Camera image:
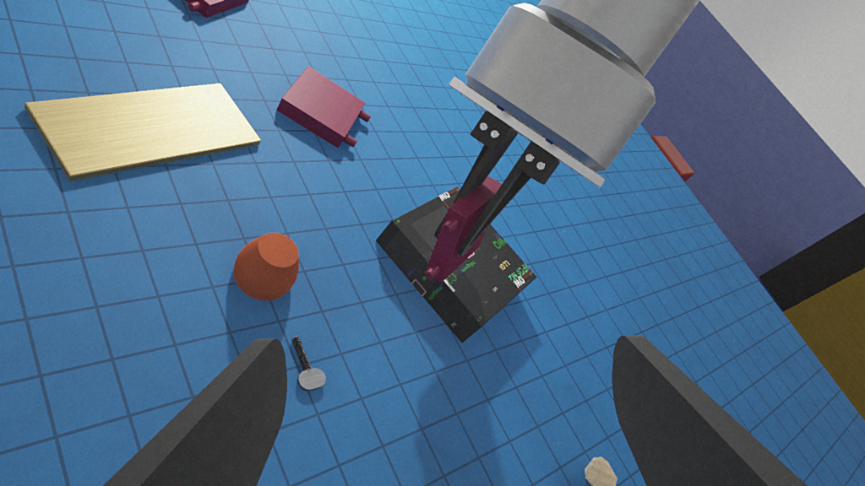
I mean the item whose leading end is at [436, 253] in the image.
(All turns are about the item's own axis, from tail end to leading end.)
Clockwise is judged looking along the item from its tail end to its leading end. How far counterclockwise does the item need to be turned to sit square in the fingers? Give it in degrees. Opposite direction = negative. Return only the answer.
+6
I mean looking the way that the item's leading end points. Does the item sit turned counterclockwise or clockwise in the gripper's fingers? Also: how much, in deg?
6° clockwise
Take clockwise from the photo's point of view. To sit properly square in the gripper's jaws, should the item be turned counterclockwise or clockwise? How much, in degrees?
6° clockwise
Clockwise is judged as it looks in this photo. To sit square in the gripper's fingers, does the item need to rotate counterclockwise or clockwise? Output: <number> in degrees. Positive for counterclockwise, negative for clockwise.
-6
